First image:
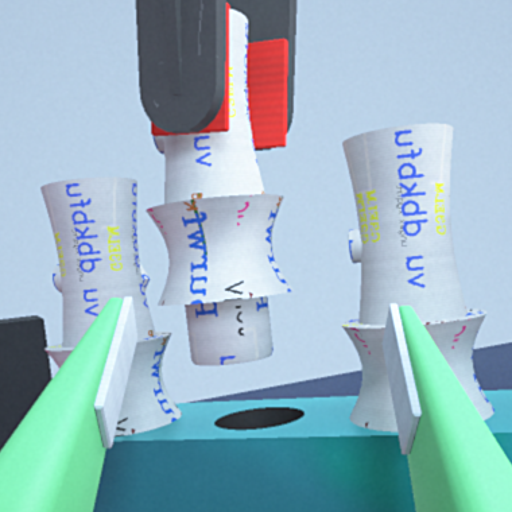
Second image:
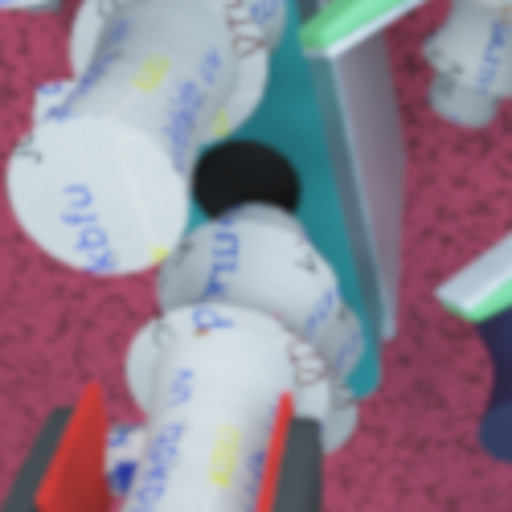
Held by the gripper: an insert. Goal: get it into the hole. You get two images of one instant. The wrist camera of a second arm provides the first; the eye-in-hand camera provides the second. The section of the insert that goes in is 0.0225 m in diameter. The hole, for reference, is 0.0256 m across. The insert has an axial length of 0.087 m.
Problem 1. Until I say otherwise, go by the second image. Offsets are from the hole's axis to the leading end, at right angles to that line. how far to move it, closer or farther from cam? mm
closer, 1 mm

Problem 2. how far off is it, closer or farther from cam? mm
farther, 1 mm

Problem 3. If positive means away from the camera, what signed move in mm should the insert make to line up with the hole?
-1 mm

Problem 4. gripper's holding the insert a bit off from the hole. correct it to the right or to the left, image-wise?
to the left

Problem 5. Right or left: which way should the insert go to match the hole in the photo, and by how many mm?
Left, 6 mm
